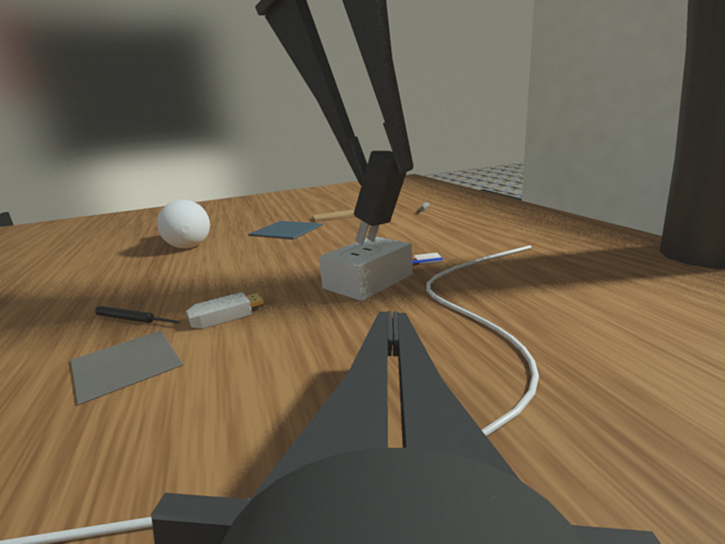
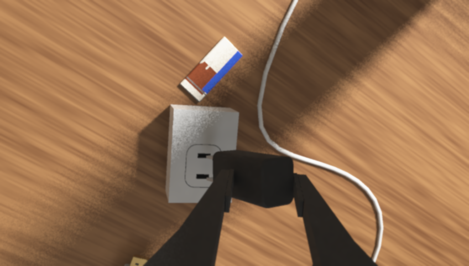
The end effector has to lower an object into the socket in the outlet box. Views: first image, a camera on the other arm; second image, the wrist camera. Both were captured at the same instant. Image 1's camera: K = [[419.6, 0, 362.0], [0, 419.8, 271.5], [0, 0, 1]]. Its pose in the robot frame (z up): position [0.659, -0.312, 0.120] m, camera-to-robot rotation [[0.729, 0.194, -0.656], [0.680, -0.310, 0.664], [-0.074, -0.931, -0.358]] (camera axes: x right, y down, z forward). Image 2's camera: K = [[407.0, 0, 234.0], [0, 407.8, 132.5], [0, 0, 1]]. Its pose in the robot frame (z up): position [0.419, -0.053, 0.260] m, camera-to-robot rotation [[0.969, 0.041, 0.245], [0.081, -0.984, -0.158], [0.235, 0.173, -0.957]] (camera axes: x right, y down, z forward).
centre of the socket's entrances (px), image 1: [361, 251]
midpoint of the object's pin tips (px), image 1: [364, 241]
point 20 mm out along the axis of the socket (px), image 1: [358, 224]
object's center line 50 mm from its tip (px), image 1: [385, 172]
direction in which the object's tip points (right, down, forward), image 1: [-0.27, 0.85, 0.46]
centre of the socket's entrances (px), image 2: [203, 166]
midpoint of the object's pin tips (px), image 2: [210, 167]
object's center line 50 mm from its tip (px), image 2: [263, 179]
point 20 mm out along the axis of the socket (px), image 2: [209, 175]
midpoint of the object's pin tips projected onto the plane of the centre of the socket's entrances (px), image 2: [208, 164]
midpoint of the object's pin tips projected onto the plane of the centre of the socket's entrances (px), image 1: [365, 251]
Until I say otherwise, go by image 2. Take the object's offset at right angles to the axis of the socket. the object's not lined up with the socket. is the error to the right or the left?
to the right
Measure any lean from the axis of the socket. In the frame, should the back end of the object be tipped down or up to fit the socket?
down
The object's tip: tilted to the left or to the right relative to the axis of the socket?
left
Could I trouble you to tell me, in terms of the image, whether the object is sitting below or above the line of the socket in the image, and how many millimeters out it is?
Above, 1.0 mm
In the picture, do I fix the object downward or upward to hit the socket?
Fix it downward in the picture.
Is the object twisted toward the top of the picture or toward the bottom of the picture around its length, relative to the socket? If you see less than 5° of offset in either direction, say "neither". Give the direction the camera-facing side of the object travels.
neither
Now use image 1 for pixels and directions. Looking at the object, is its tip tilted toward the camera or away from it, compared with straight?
away
